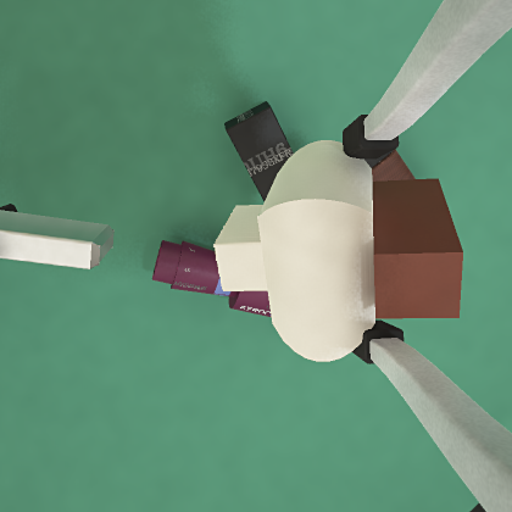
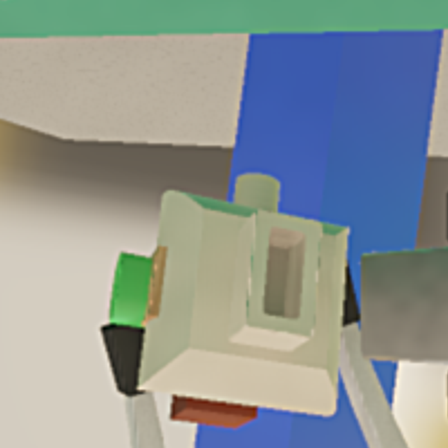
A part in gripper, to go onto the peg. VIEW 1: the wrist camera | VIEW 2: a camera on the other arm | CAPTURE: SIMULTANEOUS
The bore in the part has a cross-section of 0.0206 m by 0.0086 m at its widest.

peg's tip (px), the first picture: [106, 246]
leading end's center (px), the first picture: [229, 246]
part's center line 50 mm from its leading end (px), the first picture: [397, 241]
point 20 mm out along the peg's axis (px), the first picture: [178, 256]
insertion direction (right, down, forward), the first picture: [-0.98, -0.13, -0.15]
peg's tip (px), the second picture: [371, 306]
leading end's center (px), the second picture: [284, 272]
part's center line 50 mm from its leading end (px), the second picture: [225, 324]
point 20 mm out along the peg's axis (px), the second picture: [311, 306]
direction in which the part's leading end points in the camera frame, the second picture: [0.37, -0.24, -0.90]
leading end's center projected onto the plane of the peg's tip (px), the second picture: [382, 267]
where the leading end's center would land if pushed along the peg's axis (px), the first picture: [113, 230]
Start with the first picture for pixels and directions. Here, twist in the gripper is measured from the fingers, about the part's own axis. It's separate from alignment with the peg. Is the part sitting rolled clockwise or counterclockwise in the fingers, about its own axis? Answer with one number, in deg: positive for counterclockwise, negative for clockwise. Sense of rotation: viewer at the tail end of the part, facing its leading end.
27
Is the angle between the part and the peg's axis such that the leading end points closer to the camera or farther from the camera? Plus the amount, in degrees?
farther, 18 deg
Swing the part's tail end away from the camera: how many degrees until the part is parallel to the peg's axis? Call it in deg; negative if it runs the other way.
18
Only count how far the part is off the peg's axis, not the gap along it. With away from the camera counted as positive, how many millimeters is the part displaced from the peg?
6.4 mm
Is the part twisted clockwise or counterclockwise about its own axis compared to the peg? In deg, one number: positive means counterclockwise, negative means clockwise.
12
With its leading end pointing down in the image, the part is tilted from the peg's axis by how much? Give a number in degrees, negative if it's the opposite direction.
9
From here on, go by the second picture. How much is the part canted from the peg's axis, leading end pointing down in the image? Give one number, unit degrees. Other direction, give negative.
-15
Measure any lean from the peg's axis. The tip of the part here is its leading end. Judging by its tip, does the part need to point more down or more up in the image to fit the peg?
down
